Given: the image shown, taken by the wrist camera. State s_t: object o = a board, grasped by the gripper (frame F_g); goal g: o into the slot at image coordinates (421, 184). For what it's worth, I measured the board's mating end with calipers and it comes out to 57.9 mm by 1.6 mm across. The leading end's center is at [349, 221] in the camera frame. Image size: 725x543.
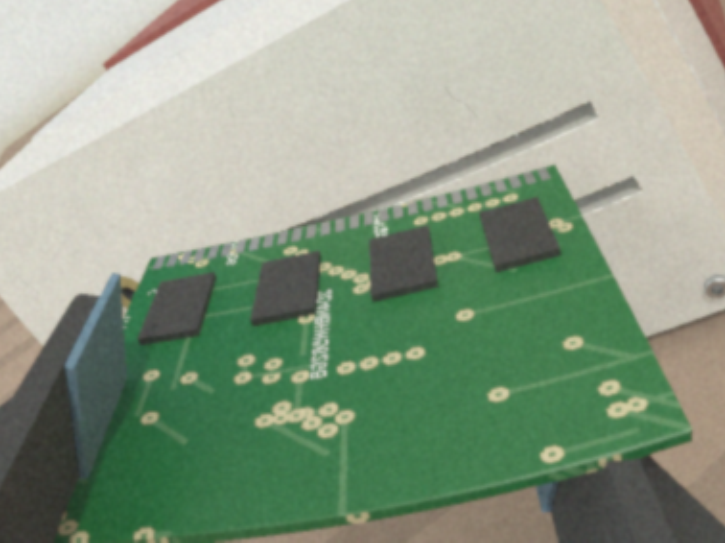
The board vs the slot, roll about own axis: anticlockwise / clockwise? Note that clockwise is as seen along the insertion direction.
Clockwise

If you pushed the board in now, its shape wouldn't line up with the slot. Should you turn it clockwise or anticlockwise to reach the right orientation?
Turn it anticlockwise.

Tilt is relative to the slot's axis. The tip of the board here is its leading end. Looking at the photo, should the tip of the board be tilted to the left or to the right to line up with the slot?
To the right.

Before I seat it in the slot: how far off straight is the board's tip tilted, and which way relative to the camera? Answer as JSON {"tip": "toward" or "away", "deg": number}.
{"tip": "away", "deg": 16}

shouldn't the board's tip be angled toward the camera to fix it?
yes

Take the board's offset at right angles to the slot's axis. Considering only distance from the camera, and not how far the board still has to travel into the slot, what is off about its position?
It is too close to the camera

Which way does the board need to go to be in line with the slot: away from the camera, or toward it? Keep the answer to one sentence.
It needs to go away from the camera.

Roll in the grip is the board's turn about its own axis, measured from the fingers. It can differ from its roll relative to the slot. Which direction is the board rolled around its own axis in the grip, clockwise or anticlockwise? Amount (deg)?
Anticlockwise, 18°
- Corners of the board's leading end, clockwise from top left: [156, 256], [548, 165], [550, 175], [160, 265]
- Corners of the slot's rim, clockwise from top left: [273, 234], [589, 101], [599, 118], [282, 247]
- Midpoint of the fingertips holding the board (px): [325, 349]
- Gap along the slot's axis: 17 mm
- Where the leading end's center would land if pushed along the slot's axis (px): [381, 155]
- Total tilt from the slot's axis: 20°
